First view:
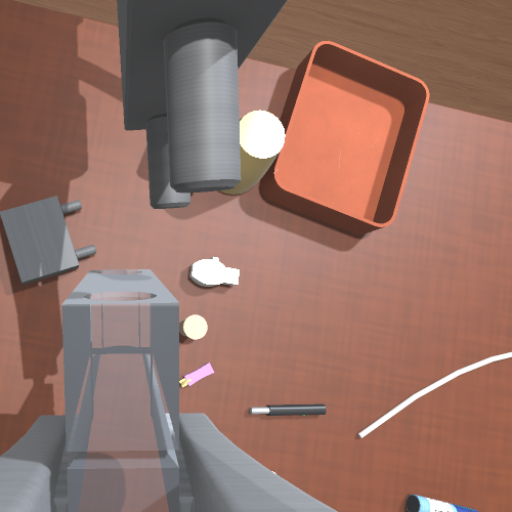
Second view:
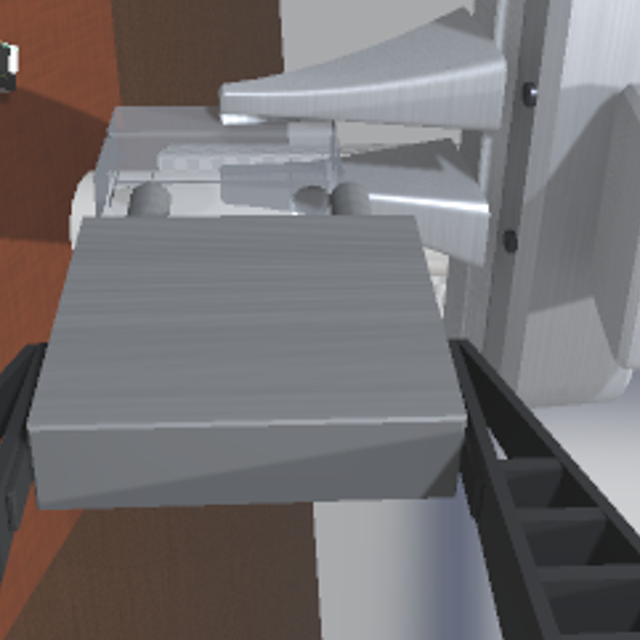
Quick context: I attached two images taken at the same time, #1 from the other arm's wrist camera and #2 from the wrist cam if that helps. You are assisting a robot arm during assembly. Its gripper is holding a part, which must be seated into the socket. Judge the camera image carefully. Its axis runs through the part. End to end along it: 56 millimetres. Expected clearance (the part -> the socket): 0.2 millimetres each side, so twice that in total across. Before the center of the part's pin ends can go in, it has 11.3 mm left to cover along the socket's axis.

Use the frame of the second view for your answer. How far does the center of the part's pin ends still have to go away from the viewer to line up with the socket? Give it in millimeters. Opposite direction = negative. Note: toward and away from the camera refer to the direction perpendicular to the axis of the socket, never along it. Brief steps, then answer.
The second view: leading end at x=250, y=196, socket at x=220, y=205
The first view: leading end at x=183, y=201, socket at x=120, y=281
Let g be the gap along the axis, d the offset away from the second view's camera, and s the offset to the right in the second view
s ≈ 5.4 mm
In the second view it looks -1.6 mm out along the axis: 0.53 g + 0.85 d - 0.02 s = -1.6
In the first view it looks 10.7 mm out along the axis: 1.0 g - 0.1 s = 10.7
Solving: g = 11.2 mm, d = -8.8 mm
=> 8.8
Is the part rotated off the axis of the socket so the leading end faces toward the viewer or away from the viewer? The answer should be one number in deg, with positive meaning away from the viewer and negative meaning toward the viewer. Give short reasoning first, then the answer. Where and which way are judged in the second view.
Leading end at x=250, y=196
50 mm back along its center line: x=250, y=425
If it were straight, that would be at x=248, y=411
The difference has a component of 14.6 px away from the viewer
At about 6.22 px/mm, that's 14.6 / 6.22 = 2.3 mm
Its rear end leans asin(2.3 / 50) = 3° that way, so its leading end points toward the viewer
=> -3
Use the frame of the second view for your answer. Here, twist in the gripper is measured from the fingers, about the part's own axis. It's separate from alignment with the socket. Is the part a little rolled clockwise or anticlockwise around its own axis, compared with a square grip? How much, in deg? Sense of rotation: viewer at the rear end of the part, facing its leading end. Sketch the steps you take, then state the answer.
Across its leading end, its midline runs from x=131, y=197 to x=367, y=196
Square in the fingers, that would run from x=131, y=197 to x=367, y=196
So it's rolled about 0°
=> 0°
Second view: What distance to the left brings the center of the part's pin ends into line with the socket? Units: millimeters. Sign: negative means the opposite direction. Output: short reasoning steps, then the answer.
Leading end at x=250, y=196, socket at x=220, y=205
Gap along the axis ≈ 11.3 mm
Pushed straight in, it lands at x=251, y=164
Its miss has a component of 29.3 px to the right
Scale that way ≈ 5.46 px/mm
Offset = 29.3 / 5.46 = 5.4 mm
=> 5.4
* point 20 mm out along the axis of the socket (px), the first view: x=118, y=143
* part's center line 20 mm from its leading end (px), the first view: x=176, y=43
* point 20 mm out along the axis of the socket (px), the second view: x=216, y=269
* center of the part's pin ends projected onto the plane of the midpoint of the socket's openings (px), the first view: x=183, y=284
